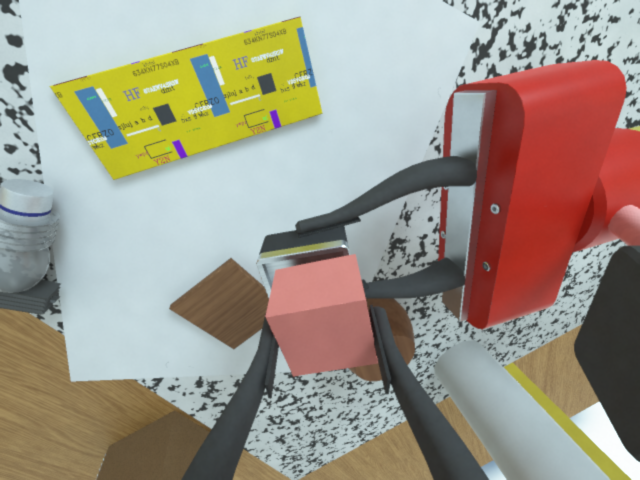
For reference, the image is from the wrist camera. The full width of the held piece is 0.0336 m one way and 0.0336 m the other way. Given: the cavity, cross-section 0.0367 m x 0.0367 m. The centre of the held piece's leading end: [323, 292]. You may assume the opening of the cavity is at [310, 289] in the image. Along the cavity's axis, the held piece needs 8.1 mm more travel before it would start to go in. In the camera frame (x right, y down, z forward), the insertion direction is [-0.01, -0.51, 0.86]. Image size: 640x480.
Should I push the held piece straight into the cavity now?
Not yet. Roll the held piece 3° clockwise, as seen from its rear end. Move the held piece 6.2 mm to the left and 5.1 mm further from the camera. Then push it straight in.

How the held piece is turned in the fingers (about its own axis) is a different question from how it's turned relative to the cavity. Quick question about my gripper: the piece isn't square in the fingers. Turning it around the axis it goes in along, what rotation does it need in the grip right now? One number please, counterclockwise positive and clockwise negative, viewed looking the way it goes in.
-11°

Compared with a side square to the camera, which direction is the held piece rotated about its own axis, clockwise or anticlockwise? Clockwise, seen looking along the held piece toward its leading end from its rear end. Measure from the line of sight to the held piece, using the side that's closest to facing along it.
Anticlockwise
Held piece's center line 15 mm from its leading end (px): [324, 317]
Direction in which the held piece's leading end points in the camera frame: [-0.01, -0.51, 0.86]
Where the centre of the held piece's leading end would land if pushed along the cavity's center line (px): [323, 280]
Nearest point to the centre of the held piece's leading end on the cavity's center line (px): [309, 301]
